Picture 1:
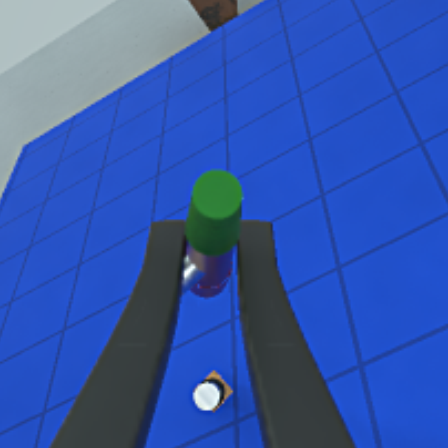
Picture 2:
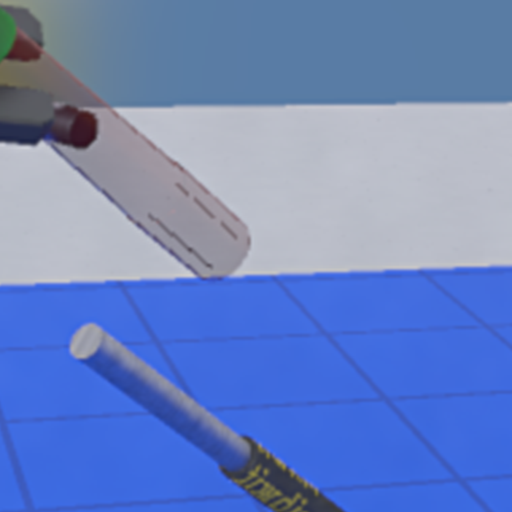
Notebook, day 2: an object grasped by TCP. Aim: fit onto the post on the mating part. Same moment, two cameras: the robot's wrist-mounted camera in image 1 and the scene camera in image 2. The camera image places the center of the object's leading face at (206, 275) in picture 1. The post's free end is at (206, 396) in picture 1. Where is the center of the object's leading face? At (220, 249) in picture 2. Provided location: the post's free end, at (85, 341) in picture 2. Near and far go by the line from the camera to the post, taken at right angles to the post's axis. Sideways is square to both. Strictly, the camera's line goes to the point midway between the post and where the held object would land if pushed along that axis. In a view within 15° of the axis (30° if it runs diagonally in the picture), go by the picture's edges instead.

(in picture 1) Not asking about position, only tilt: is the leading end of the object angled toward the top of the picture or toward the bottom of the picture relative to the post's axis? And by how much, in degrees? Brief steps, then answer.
Leading end at (206, 275)
50 mm back along its center line: (211, 241)
If it were straight, that would be at (200, 243)
The difference has a component of 1.4 px toward the top of the picture
At about 4.93 px/mm, that's 1.4 / 4.93 = 0.3 mm
Its back end leans asin(0.3 / 50) = 0° that way
Answer: 0°
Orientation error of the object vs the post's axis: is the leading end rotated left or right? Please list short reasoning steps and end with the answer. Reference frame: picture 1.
Leading end at (206, 275)
50 mm back along its center line: (211, 241)
If it were straight, that would be at (200, 243)
The difference has a component of 10.5 px right
At about 4.92 px/mm, that's 10.5 / 4.92 = 2.1 mm
Its back end leans asin(2.1 / 50) = 2° that way, so its leading end points left
Answer: left
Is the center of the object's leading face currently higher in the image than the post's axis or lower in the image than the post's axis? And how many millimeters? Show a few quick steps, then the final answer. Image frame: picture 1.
Leading end at (206, 275), post at (206, 396)
Gap along the axis ≈ 4.2 mm
Pushed straight on, it lands at (207, 277)
Its miss has a component of 118.8 px toward the top of the picture
Scale that way ≈ 3.96 px/mm
Offset = 118.8 / 3.96 = 30.0 mm
Answer: 30.0 mm higher
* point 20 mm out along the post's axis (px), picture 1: (204, 398)
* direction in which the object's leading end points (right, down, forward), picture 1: [-0.04, 0.36, 0.93]
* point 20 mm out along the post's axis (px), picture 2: (15, 287)
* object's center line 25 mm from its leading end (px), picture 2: (138, 177)
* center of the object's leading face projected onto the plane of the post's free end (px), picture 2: (233, 261)
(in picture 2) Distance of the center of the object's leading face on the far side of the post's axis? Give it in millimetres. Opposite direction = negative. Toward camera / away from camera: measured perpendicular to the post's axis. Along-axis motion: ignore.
-15.0
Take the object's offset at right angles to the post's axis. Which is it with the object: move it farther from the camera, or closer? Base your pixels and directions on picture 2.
Move it farther from the camera, 15.0 mm.
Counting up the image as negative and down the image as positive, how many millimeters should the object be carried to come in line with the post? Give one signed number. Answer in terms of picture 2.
+25.9 mm
